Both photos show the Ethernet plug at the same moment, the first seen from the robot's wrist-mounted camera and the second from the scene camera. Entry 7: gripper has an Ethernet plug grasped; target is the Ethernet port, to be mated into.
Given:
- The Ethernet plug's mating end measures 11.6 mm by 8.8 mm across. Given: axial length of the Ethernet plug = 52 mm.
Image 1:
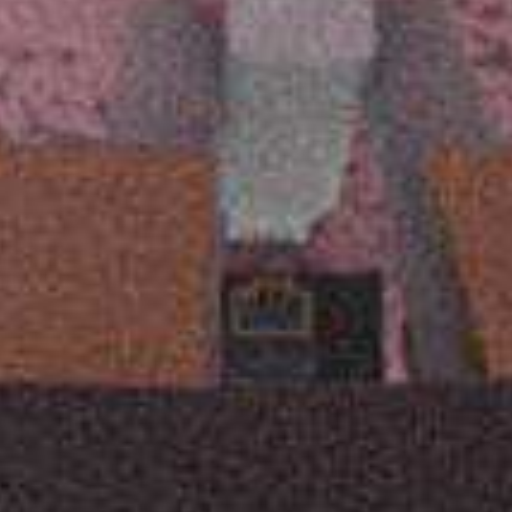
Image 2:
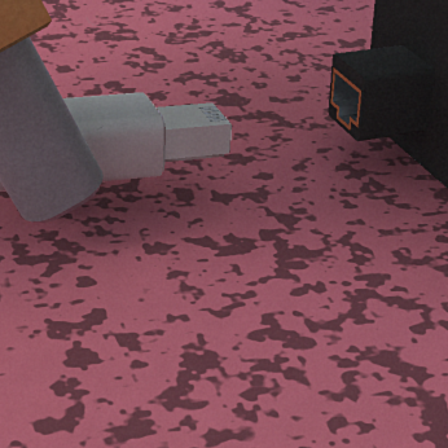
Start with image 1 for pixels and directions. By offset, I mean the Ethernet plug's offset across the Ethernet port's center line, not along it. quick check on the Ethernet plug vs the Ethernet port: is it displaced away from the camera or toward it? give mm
away from the camera, 1.7 mm

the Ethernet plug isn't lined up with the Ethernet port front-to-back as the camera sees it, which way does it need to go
forward, toward the camera

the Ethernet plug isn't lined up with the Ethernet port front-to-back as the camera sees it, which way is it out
back, away from the camera

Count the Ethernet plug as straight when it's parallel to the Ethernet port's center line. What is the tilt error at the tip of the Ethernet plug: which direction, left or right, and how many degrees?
Left, 2°

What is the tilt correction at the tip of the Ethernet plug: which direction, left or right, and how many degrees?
Right, 2°

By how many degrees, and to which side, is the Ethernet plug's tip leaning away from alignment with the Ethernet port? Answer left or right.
2 degrees, left

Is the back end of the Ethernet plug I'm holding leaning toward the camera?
Yes.

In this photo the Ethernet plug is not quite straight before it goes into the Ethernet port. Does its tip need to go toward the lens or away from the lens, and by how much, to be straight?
Toward the lens, 2°

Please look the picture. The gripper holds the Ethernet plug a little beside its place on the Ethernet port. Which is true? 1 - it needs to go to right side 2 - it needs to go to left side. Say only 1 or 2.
1

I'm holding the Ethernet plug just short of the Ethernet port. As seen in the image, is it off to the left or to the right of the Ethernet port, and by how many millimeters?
To the left, 2.6 mm
